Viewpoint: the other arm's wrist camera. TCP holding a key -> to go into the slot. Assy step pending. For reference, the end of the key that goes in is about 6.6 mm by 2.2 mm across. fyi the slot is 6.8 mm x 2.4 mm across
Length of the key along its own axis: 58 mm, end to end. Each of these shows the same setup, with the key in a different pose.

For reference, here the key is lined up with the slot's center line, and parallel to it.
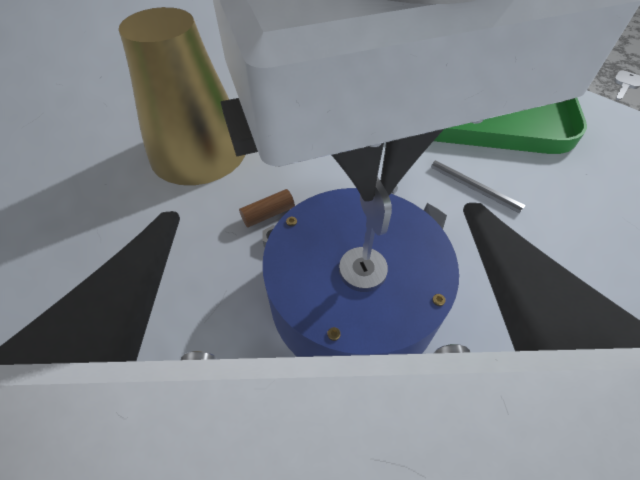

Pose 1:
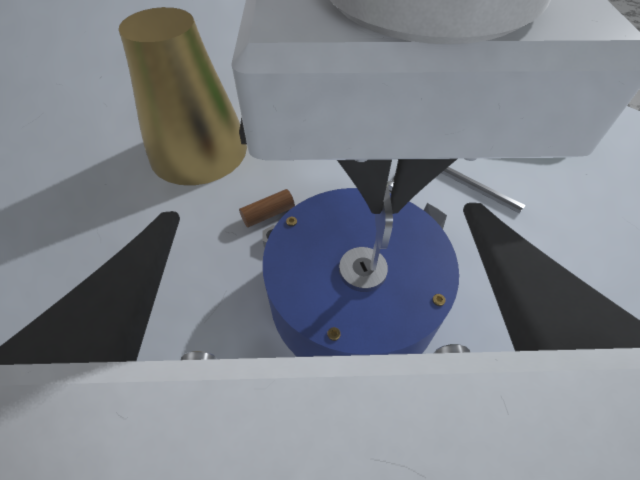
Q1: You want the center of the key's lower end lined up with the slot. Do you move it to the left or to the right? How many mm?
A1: left, 5 mm

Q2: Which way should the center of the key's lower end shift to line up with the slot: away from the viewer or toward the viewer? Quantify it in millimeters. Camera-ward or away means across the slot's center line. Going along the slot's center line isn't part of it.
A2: away, 1 mm

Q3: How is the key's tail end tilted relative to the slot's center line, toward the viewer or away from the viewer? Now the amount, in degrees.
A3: 0.0 degrees

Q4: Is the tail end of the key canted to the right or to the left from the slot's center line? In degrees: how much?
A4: 0.0 degrees

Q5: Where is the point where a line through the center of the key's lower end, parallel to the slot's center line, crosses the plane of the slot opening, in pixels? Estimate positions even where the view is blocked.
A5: (372, 269)

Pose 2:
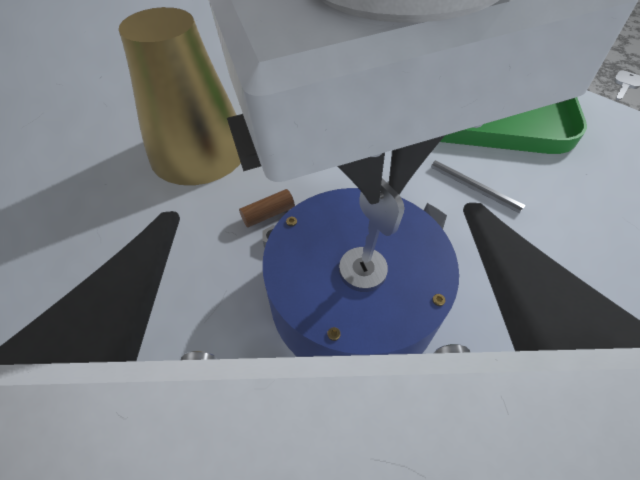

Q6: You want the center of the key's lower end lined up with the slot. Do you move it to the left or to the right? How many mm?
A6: 0 mm

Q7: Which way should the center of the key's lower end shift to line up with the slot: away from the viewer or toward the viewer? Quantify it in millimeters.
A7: 0 mm

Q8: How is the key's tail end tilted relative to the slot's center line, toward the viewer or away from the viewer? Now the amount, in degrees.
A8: away, 2.1 degrees

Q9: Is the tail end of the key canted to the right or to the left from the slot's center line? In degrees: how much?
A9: right, 3.5 degrees

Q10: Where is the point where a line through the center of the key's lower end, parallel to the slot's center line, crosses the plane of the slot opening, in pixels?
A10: (363, 266)

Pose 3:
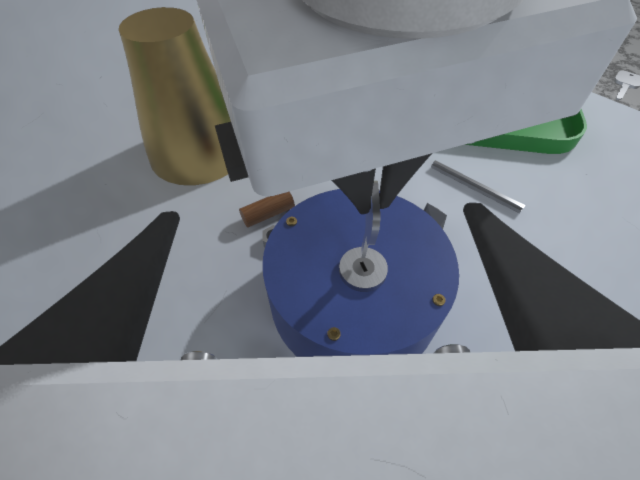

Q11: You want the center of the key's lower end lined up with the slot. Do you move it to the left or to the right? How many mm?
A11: right, 2 mm

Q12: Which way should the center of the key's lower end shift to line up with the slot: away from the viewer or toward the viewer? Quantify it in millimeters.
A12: toward, 4 mm

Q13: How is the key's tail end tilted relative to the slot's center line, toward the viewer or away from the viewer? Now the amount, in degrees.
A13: toward, 9.0 degrees

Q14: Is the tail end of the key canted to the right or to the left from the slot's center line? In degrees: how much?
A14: right, 1.8 degrees

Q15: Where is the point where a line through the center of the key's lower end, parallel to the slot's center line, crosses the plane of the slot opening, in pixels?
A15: (361, 260)

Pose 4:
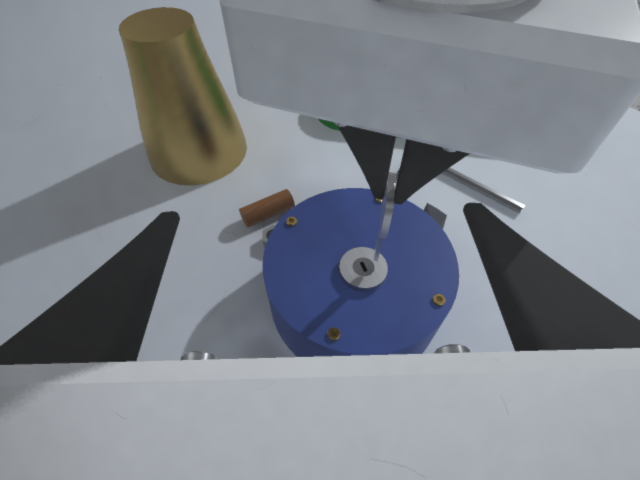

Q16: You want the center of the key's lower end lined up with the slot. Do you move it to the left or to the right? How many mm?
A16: left, 6 mm

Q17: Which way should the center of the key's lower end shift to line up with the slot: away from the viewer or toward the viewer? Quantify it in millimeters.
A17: toward, 2 mm

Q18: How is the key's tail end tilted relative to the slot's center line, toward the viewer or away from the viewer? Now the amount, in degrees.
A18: 0.0 degrees

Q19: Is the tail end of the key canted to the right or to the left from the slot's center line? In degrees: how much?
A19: 0.0 degrees

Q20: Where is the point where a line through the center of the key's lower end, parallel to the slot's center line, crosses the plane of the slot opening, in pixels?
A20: (373, 266)
